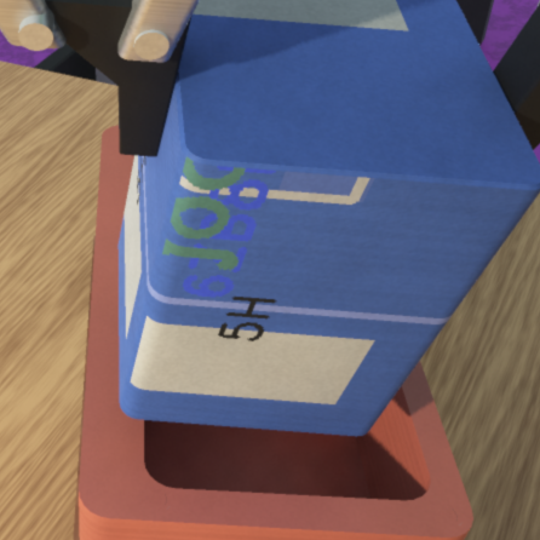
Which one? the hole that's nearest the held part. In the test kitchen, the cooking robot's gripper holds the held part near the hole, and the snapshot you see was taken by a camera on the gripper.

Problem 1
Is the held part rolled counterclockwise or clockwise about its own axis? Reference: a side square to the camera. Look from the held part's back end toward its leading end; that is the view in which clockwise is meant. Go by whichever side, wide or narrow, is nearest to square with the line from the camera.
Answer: counterclockwise
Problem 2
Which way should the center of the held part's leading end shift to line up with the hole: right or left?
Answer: right
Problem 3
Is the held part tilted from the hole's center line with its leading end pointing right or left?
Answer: left
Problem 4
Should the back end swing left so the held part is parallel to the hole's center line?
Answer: yes
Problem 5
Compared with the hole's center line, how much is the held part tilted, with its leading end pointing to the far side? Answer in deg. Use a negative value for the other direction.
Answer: 6
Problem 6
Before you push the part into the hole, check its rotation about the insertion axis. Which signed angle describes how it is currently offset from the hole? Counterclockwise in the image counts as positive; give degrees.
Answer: +2°
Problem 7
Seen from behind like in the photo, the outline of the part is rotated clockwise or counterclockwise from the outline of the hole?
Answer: counterclockwise
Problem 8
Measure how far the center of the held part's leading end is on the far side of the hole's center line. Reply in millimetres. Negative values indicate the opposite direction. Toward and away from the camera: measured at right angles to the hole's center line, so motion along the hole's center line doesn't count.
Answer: 3.0
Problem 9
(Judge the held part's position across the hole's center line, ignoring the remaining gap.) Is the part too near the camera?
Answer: No
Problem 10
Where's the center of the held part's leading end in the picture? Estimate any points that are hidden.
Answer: x=233, y=327
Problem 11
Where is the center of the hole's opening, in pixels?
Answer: x=271, y=385
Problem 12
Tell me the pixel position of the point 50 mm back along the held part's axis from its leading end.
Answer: x=306, y=140
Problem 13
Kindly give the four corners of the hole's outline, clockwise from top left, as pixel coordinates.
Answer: x=143, y=296, x=375, y=303, x=438, y=502, x=144, y=486
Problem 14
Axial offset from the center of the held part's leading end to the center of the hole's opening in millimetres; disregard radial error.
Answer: 11.7 mm
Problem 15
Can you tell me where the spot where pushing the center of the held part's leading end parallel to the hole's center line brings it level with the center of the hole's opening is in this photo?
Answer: x=227, y=365
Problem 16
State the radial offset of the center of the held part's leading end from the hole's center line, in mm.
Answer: 10.1 mm
